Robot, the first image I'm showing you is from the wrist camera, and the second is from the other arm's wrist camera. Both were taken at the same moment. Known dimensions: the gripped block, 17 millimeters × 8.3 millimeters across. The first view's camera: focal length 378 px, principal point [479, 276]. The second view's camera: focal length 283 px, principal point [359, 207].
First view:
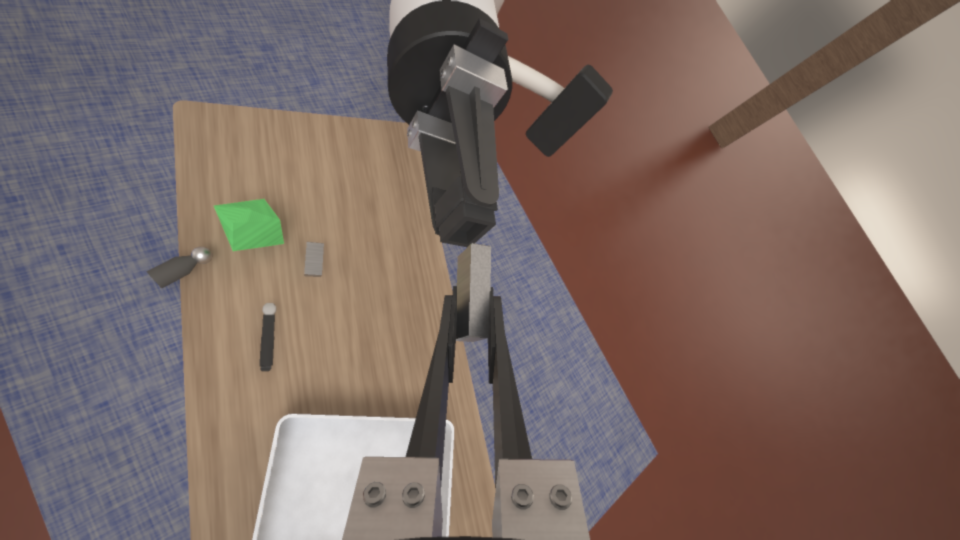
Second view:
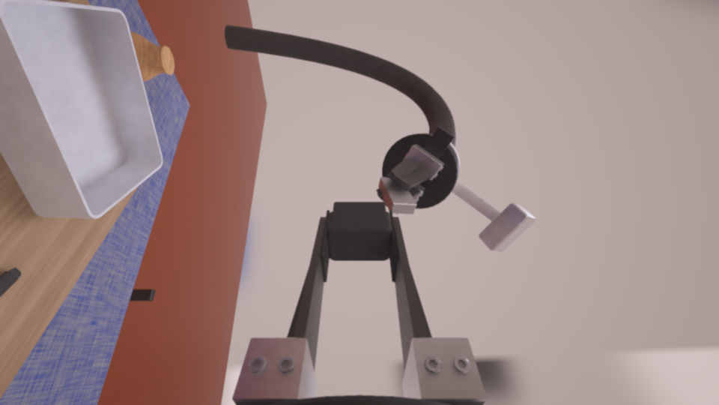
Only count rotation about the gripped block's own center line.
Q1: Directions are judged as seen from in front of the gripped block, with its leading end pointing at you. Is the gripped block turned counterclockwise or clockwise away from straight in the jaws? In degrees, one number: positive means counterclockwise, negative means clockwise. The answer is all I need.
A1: 20
